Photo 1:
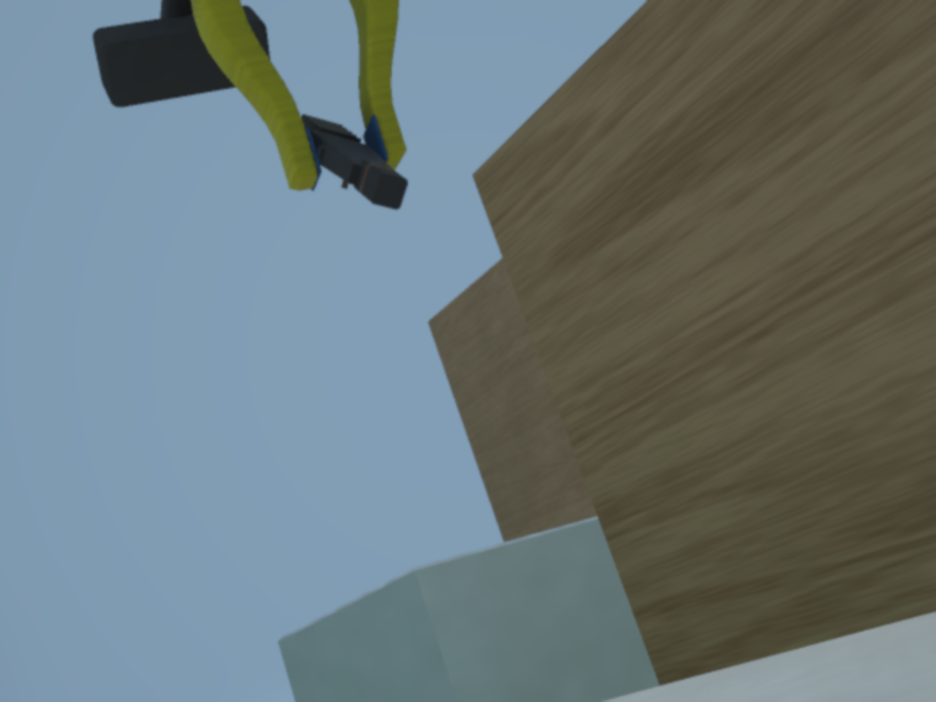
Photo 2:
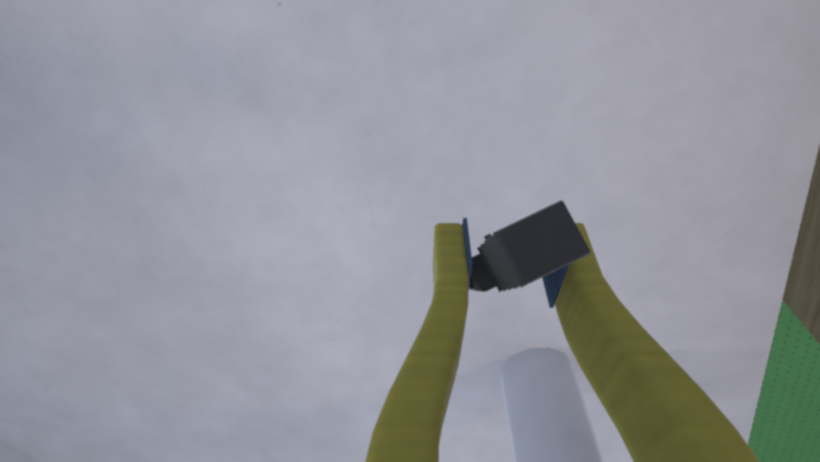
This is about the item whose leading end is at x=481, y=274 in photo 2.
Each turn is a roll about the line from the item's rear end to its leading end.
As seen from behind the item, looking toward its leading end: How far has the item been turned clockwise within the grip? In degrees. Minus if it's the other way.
-25.6
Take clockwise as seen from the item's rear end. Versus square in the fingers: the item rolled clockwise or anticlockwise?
Anticlockwise
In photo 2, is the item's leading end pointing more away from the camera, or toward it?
Away
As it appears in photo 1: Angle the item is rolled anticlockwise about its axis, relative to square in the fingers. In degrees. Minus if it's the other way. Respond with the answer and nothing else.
-25.6
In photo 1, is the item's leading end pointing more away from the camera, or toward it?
Toward
